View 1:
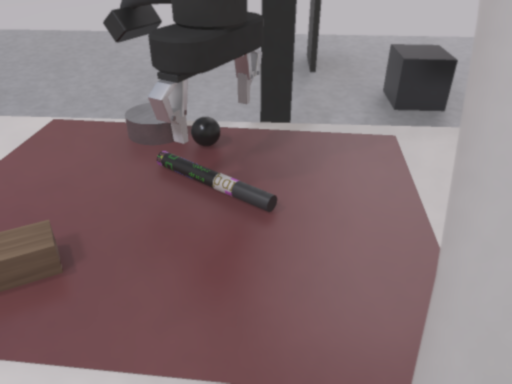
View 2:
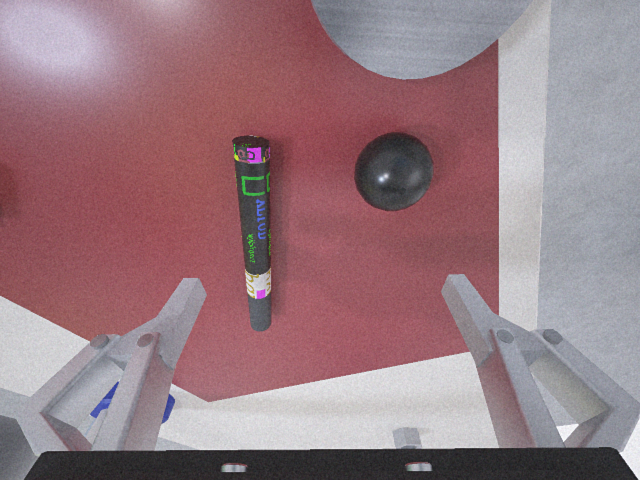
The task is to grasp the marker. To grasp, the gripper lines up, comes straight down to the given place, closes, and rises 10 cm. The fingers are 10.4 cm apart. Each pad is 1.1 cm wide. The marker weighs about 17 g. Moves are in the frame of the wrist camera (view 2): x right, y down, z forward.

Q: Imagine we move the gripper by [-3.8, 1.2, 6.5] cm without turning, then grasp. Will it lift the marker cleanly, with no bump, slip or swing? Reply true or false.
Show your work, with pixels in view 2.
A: Open fingertips: [192, 287] and [343, 285]
Their height above the table: 0.7 cm
Way in: clear.
The fingers overlap it by 0.9 cm from their tips.
Width at the pads: 1.6 cm
Once gripped, the pads press on it head-on.
Weight: about 17 g
Center of mass: [257, 257], 2.9 cm horizontally from the middle of where it's gripped
The pads can hold that.
Answer: true
